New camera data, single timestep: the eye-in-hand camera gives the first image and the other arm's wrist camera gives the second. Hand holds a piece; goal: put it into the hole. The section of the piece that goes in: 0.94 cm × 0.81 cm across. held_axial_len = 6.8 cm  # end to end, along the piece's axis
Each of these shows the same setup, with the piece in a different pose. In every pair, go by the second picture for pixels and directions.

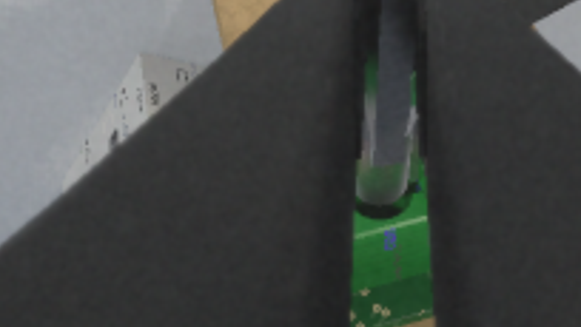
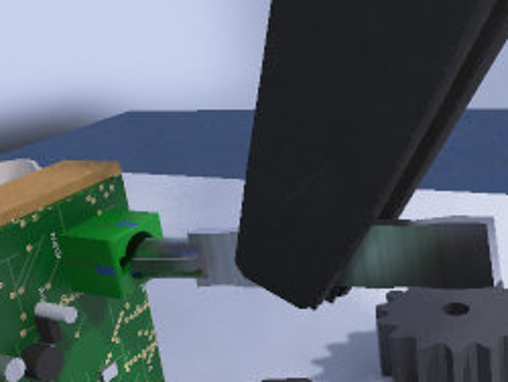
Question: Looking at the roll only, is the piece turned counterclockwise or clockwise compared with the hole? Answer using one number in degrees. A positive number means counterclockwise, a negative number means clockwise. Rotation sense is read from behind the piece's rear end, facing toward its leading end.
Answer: -7

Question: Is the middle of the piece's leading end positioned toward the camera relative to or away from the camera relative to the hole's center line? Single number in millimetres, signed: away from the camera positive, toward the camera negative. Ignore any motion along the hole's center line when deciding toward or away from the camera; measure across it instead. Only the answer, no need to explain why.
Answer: +0.2
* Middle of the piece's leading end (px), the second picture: [149, 257]
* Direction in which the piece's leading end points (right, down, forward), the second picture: [-0.84, 0.06, 0.53]

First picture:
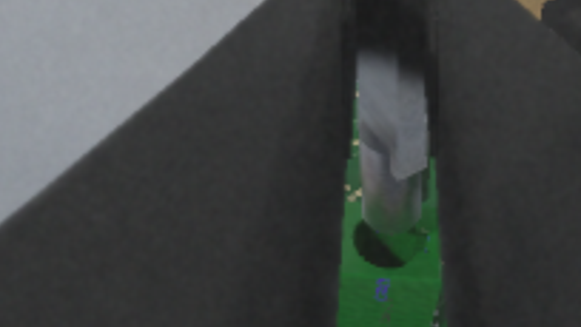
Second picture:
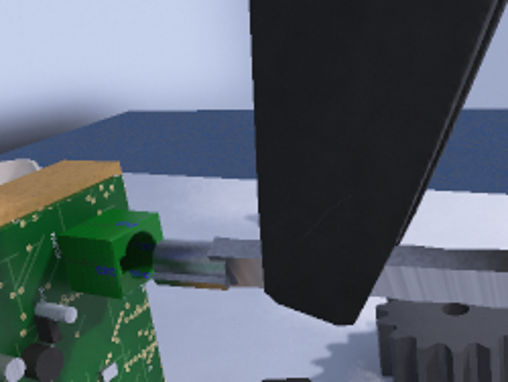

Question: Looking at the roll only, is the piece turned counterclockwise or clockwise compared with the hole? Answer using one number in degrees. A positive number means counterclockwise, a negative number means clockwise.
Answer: +30

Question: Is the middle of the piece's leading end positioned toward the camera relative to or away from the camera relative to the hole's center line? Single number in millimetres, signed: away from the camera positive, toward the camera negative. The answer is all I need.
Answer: +0.1
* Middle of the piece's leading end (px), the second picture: [163, 259]
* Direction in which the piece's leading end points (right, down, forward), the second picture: [-0.91, -0.01, 0.41]

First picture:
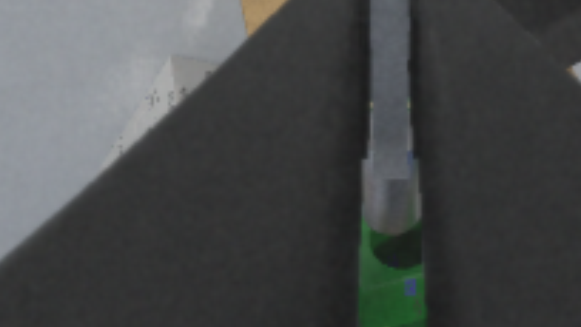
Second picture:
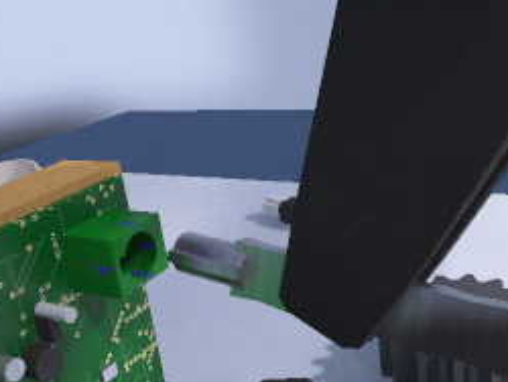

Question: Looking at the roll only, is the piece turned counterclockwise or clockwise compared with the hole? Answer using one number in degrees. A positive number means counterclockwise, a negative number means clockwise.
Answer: -15

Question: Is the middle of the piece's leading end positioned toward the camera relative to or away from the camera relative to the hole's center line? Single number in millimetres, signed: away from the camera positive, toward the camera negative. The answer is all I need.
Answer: +1.2
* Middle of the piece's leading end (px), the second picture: [184, 251]
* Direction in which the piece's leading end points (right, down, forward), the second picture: [-0.86, -0.18, 0.49]

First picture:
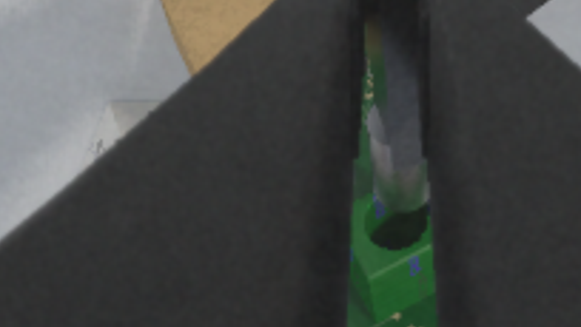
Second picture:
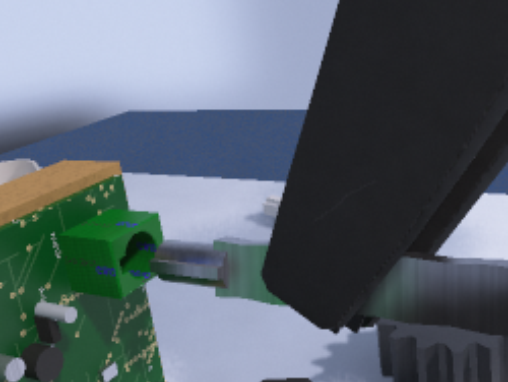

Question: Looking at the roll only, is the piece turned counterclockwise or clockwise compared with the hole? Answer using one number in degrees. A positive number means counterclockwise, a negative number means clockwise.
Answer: -12

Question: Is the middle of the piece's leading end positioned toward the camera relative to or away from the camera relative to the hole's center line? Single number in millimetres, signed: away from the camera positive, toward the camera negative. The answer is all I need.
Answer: -1.5
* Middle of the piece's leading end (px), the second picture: [166, 260]
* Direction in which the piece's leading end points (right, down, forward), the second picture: [-0.86, -0.04, 0.51]

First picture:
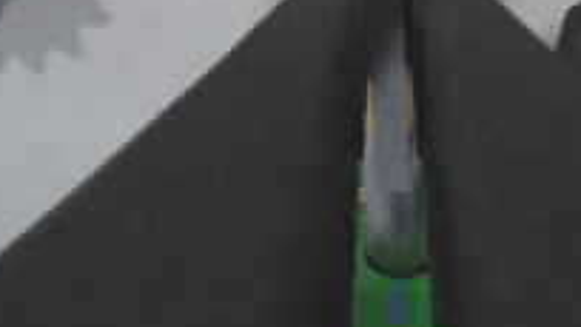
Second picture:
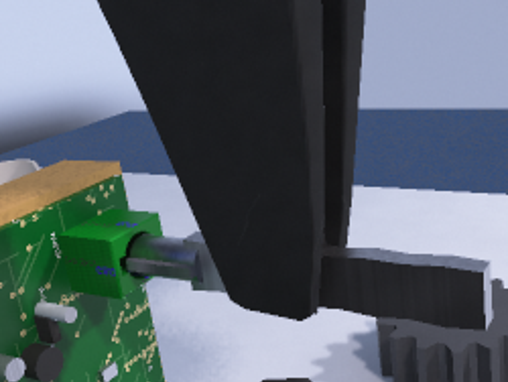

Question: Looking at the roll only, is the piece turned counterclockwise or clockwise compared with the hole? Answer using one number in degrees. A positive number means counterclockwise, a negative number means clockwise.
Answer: 0

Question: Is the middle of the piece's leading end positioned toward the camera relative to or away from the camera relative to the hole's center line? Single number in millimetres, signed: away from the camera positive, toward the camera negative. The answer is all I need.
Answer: +0.2
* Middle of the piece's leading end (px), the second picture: [143, 254]
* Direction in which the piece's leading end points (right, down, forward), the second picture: [-0.86, -0.05, 0.51]

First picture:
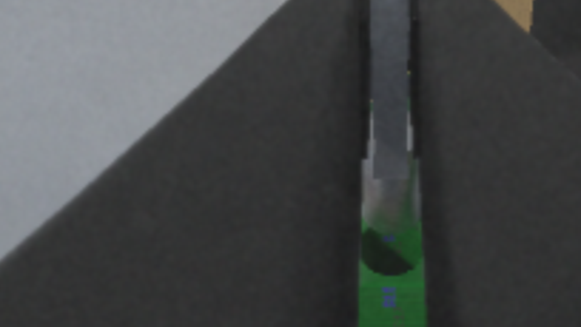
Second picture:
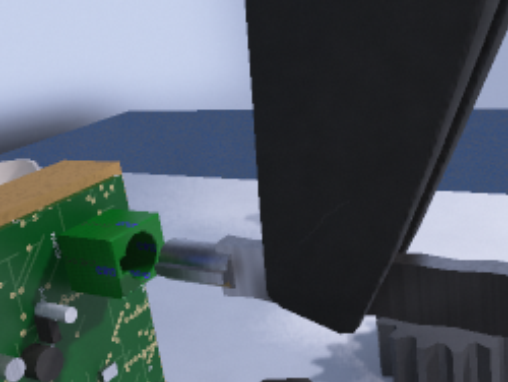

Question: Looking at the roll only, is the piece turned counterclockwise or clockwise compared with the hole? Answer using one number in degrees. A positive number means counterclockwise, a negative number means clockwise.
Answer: 0

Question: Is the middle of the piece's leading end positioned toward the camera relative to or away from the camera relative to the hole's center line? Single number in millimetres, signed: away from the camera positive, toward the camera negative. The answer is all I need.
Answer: 0.0
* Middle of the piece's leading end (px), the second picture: [171, 258]
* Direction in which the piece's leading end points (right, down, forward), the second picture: [-0.86, -0.05, 0.51]
